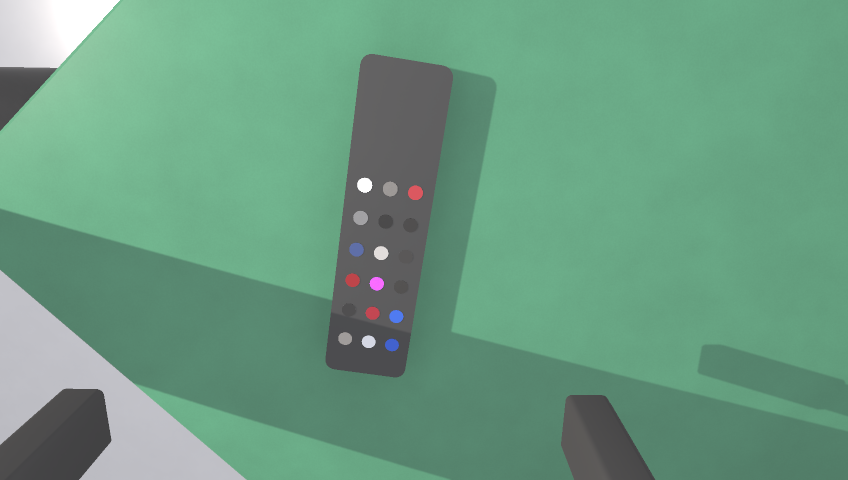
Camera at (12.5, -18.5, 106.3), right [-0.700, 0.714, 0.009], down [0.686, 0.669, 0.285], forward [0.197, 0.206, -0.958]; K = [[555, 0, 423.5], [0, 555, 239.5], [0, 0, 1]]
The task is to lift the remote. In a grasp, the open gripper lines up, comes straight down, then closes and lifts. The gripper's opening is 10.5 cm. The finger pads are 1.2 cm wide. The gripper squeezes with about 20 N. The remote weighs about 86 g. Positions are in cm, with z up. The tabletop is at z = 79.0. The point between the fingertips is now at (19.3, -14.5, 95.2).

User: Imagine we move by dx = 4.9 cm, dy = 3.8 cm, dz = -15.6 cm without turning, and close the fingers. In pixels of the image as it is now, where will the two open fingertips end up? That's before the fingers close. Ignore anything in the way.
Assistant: (269, 344) and (467, 347)

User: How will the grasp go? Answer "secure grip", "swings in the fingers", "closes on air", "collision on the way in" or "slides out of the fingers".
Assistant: secure grip

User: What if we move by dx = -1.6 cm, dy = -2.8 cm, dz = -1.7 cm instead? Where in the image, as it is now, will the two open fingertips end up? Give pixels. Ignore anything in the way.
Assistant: (91, 263) and (520, 270)

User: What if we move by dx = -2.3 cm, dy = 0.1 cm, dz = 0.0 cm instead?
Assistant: (175, 353) and (644, 360)
